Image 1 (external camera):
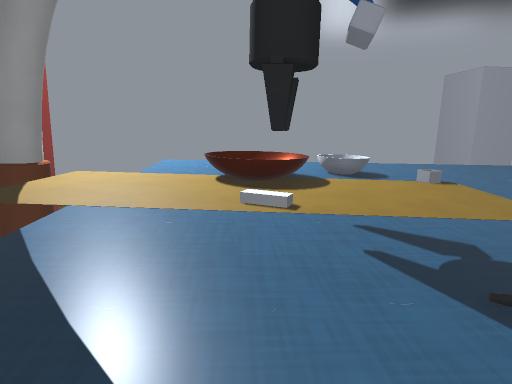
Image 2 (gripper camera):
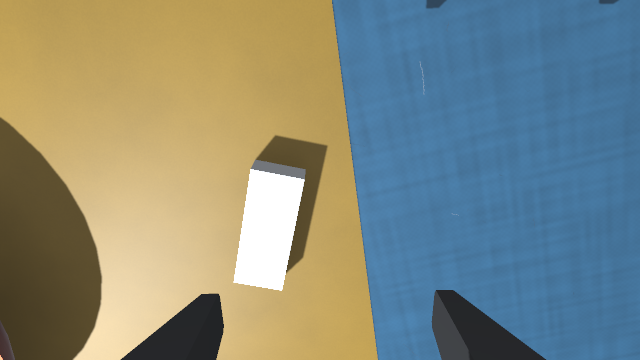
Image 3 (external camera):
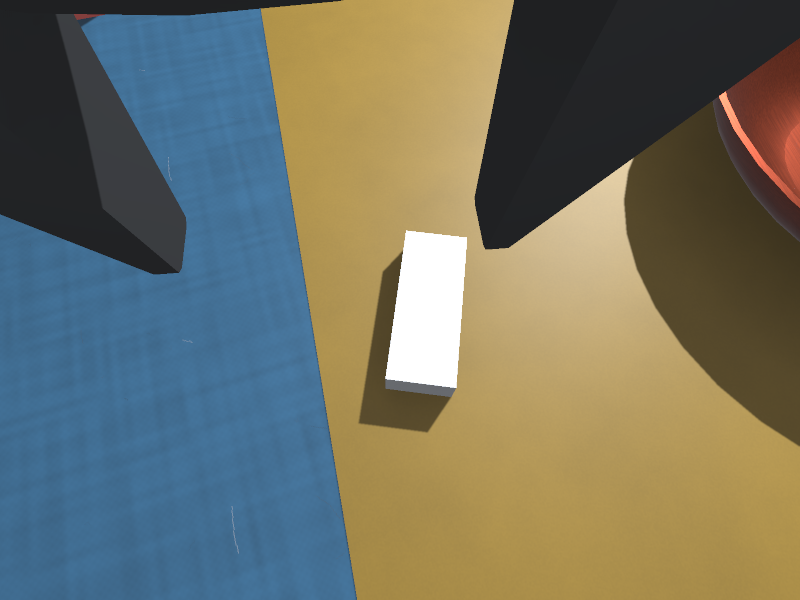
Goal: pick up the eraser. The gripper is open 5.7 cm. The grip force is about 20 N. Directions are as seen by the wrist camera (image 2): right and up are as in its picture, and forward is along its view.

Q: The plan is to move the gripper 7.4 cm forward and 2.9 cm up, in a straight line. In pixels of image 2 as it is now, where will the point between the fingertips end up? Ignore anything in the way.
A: (324, 192)

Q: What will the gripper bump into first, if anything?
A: The eraser

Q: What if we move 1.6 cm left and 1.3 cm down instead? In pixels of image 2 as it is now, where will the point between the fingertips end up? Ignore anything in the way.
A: (266, 355)

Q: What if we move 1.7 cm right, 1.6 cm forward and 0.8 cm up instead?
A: (381, 266)

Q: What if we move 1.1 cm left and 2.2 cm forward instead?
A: (292, 287)

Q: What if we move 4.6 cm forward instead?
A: (325, 270)

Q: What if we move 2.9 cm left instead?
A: (218, 308)

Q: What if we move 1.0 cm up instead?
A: (327, 273)
